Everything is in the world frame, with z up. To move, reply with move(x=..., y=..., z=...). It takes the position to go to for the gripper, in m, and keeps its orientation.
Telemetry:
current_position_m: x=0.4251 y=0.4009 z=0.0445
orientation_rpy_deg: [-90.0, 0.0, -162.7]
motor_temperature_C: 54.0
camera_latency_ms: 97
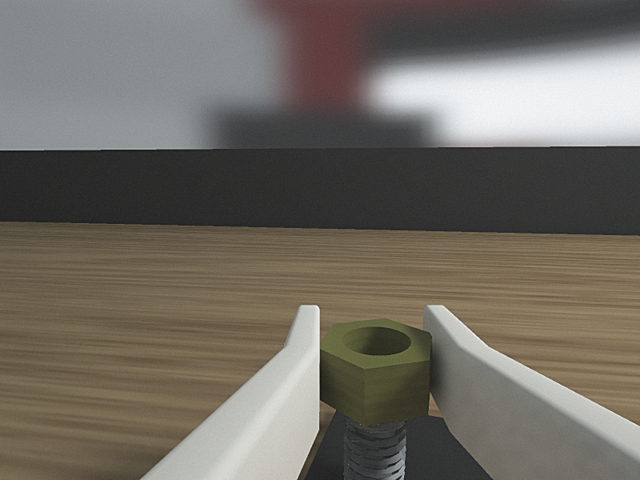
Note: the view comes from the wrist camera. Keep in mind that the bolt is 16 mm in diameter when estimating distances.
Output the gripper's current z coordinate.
0.0445

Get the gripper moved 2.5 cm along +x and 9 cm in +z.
move(x=0.4501, y=0.4009, z=0.1345)
